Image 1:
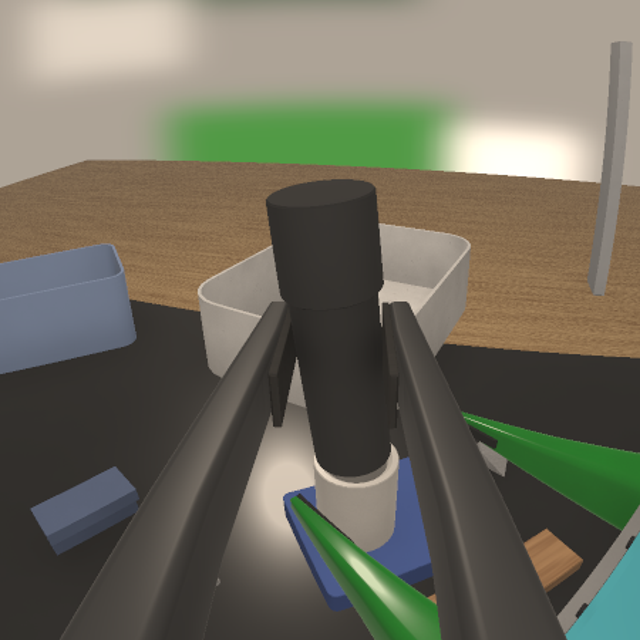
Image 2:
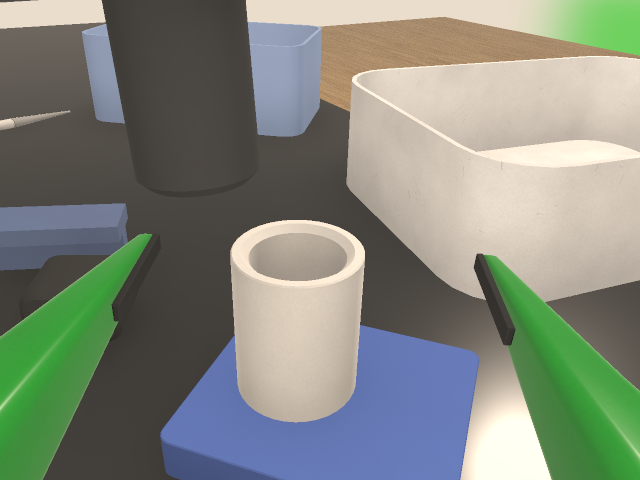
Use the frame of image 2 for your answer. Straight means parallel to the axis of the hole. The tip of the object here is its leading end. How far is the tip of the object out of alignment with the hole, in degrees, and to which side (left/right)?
3 degrees, right
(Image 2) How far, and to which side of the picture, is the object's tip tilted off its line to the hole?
3° to the right
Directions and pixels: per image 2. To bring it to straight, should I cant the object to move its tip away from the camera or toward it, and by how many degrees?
Tip away from the camera, 4°
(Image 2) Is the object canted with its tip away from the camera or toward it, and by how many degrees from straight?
Tip toward the camera, 4°
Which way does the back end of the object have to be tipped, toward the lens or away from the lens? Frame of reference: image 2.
Toward the lens
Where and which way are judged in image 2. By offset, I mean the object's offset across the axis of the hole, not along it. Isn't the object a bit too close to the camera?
Yes
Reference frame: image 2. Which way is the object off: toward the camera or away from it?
Toward the camera, 18.1 mm.
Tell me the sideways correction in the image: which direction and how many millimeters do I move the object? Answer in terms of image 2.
Right, 22.2 mm
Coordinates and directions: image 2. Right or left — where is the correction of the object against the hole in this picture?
Right
